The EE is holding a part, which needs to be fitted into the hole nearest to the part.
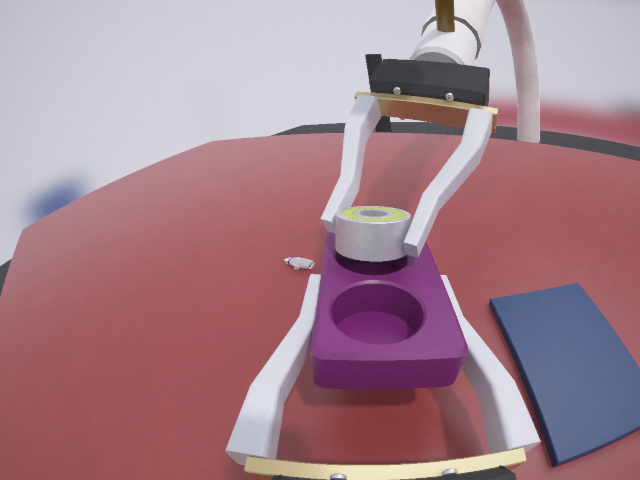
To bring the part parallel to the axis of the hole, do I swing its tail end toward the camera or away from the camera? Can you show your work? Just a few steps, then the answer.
Leading end at (372, 247)
10 mm back along its center line: (372, 228)
If it were straight, that would be at (373, 229)
The difference has a component of 1.6 px away from the camera
At about 0.9 px/mm, that's 1.6 / 0.9 = 1.8 mm
Its tail end leans asin(1.8 / 10) = 10° that way, so its leading end points toward the camera
Answer: Toward
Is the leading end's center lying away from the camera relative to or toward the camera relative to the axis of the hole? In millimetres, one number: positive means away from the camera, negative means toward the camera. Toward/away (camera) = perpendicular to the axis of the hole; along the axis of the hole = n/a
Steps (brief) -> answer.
Leading end at (372, 247), hole at (371, 253)
Gap along the axis ≈ 5.4 mm
Pushed straight in, it lands at (371, 257)
Its miss has a component of 3.6 px toward the camera
Scale that way ≈ 0.99 px/mm
Offset = 3.6 / 0.99 = 3.6 mm
Answer: -3.6
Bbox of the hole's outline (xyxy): [335, 236, 407, 273]
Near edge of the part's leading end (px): (371, 261)
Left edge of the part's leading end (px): (335, 246)
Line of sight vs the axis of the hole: 60°
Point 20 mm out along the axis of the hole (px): (373, 218)
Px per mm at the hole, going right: 1.9
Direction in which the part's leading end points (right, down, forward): [0.02, 0.95, 0.30]
